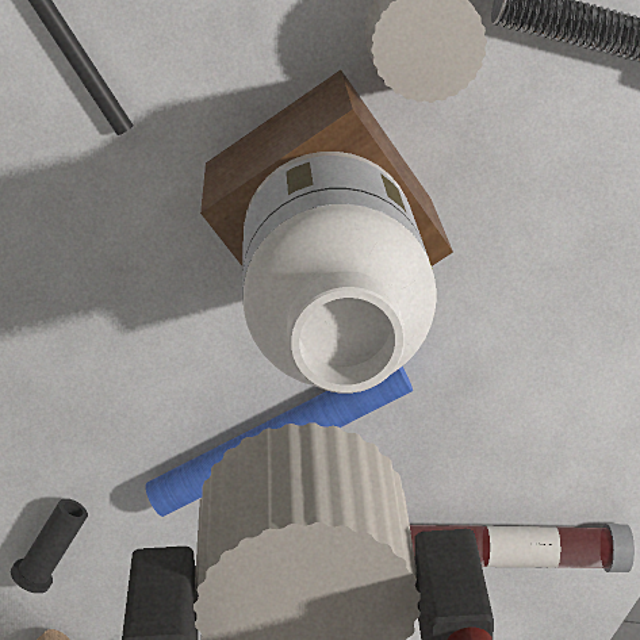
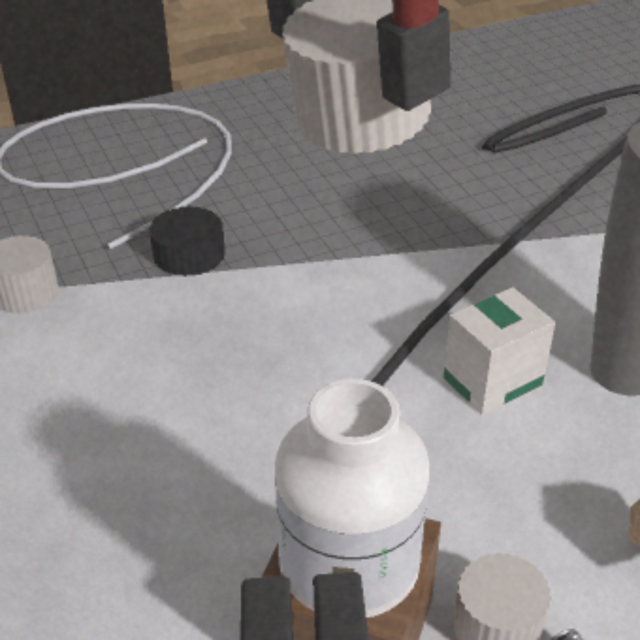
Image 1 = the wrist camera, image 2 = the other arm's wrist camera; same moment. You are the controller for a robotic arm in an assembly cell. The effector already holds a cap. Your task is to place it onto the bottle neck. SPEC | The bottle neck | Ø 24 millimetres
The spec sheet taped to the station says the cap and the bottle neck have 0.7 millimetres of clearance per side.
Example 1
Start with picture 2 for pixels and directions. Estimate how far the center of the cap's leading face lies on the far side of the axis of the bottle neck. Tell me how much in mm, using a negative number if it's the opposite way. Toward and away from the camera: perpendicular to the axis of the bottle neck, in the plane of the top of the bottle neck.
15.7

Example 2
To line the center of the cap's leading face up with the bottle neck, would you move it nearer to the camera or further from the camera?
nearer

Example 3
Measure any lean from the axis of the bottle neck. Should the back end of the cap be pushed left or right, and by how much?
Right, 6°

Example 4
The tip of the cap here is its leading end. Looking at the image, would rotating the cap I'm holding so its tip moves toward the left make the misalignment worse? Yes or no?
No

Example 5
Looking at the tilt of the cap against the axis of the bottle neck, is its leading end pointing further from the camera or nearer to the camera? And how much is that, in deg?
further, 4 degrees

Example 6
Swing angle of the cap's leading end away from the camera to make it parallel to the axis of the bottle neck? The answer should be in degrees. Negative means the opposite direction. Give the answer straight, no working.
-4
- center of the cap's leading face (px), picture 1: (302, 506)
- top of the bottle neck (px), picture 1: (347, 342)
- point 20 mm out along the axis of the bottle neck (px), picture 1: (355, 386)
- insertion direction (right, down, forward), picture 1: [-0.08, -0.38, 0.92]
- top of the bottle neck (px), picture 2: (353, 409)
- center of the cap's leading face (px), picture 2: (363, 112)
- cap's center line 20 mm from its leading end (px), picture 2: (354, 29)
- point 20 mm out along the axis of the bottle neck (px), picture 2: (355, 352)
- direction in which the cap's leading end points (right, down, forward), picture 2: [0.09, 0.67, 0.73]
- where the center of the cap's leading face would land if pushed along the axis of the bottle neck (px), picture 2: (355, 368)
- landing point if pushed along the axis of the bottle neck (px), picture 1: (287, 298)
